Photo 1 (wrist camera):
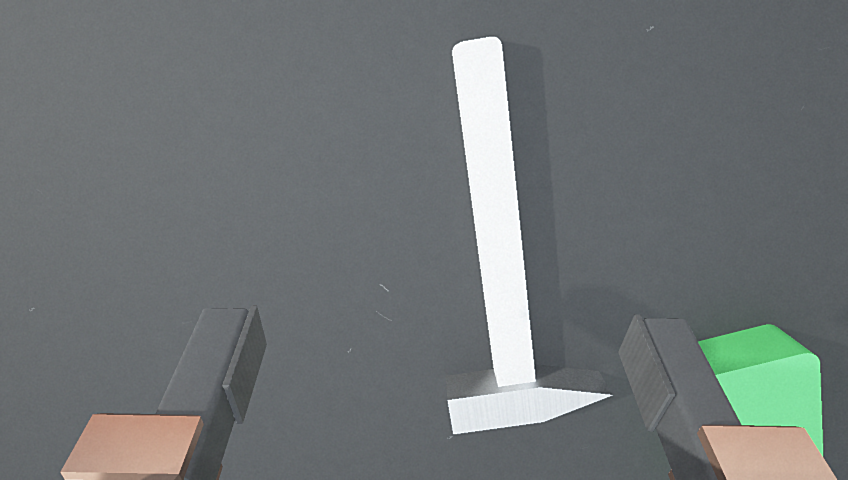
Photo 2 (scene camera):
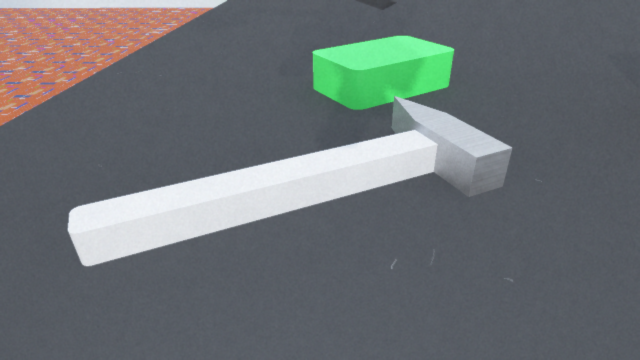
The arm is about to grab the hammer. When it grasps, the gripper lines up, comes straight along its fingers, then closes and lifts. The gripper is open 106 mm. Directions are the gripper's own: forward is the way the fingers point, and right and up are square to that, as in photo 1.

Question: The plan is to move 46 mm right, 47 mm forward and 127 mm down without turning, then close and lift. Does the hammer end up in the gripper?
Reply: No.

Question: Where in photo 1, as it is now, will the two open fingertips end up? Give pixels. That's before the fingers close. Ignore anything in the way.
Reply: (414, 419) and (615, 423)

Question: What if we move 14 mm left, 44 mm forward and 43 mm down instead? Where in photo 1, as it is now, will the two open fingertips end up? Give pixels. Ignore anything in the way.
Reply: (272, 311) and (529, 317)

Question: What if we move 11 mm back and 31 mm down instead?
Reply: (270, 418) and (608, 425)

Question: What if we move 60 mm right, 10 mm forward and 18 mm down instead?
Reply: (463, 341) and (780, 348)

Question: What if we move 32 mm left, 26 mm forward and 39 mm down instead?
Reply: (210, 339) and (491, 345)

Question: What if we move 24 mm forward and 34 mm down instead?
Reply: (294, 338) and (579, 344)

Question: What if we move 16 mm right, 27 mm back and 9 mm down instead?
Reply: (303, 428) and (707, 436)

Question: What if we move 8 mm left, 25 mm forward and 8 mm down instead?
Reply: (262, 283) and (573, 290)
